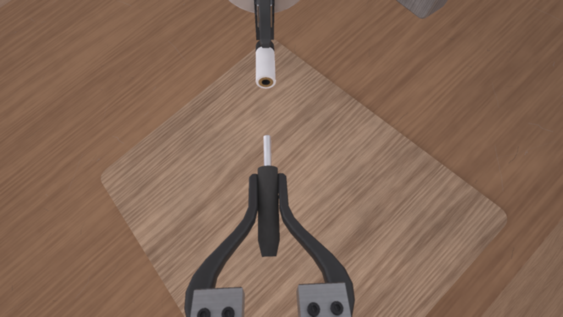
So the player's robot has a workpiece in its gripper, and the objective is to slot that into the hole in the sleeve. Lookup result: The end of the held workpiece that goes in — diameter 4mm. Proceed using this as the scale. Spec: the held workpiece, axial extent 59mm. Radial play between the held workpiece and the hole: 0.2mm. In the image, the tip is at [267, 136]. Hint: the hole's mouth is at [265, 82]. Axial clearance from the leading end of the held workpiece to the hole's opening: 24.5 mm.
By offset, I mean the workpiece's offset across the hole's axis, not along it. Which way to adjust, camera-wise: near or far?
Near.
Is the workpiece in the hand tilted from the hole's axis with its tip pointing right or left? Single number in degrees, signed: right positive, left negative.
1
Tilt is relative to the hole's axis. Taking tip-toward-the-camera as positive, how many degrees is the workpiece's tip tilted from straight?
2 degrees
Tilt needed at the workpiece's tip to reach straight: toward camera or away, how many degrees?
Away, 2°
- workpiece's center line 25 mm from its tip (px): [267, 182]
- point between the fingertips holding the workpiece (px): [267, 175]
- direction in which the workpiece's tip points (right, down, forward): [-0.03, -0.94, 0.34]
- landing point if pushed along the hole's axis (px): [266, 96]
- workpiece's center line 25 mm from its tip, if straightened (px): [268, 182]
